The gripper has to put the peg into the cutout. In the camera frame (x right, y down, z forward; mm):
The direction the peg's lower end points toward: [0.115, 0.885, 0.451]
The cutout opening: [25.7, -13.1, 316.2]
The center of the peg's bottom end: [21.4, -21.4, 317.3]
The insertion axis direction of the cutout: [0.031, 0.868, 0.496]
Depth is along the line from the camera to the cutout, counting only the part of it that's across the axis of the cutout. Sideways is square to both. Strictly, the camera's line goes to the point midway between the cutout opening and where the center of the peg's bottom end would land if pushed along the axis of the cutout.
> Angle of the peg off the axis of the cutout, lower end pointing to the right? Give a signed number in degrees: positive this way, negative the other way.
5.0

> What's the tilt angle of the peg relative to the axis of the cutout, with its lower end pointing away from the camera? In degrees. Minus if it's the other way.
-2.4

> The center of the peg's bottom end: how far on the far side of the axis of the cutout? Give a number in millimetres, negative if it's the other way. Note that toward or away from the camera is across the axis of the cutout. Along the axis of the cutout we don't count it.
4.8

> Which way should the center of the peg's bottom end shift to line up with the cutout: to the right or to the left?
right
